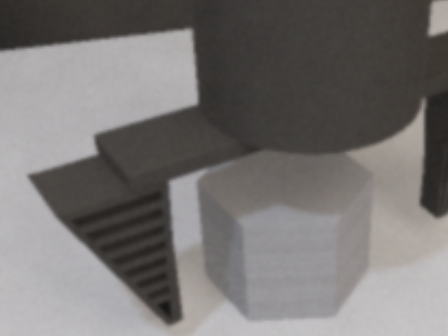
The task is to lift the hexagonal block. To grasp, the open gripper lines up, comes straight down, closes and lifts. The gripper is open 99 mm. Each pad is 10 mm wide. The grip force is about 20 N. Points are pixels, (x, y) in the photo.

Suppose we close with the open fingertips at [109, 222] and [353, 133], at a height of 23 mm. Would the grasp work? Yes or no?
No
